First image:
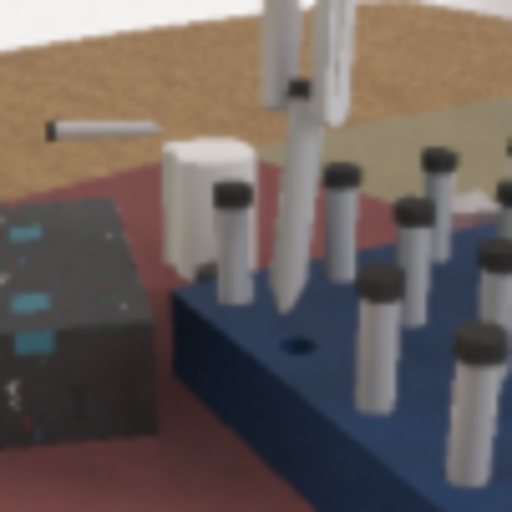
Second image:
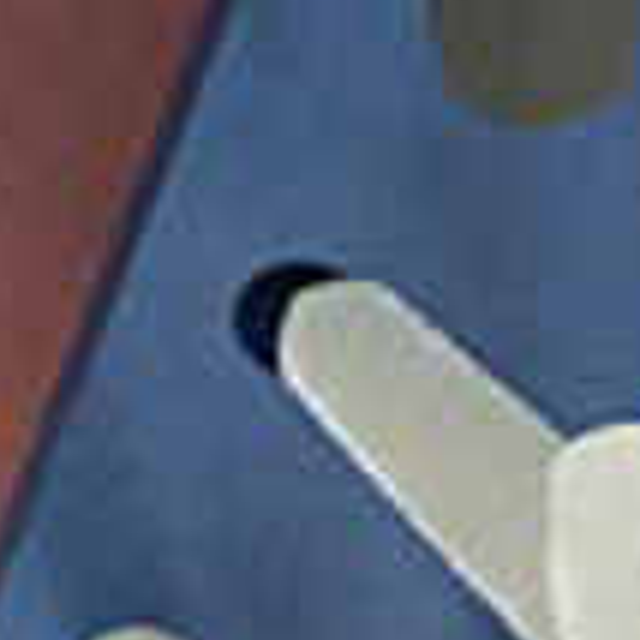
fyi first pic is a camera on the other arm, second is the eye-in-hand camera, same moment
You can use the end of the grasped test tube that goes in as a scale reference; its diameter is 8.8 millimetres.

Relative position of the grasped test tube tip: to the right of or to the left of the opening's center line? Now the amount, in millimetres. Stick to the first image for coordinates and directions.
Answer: left, 3 mm
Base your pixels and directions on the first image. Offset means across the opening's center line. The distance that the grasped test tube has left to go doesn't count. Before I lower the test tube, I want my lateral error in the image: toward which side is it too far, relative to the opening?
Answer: The left.
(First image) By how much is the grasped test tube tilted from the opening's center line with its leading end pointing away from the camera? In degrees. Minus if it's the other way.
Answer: -17
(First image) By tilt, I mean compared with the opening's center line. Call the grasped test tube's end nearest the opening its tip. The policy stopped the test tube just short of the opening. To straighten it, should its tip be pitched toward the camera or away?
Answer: Its tip should be pitched away from the camera.
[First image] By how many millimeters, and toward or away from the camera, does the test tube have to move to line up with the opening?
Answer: 3 mm toward the camera.
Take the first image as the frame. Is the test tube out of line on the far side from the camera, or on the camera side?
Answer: On the far side from the camera, 3 mm.
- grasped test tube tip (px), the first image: (284, 311)
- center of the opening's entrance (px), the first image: (297, 346)
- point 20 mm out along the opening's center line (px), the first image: (298, 271)
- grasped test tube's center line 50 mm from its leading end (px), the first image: (307, 111)
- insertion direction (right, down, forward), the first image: [0.02, 0.90, 0.44]
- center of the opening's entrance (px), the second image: (299, 320)
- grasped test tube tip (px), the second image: (307, 305)
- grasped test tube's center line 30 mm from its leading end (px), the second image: (482, 475)
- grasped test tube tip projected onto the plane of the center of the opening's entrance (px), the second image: (306, 259)
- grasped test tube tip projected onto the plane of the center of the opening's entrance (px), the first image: (283, 339)
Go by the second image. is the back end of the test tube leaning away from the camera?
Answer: no
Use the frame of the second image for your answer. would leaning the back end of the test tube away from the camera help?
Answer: yes
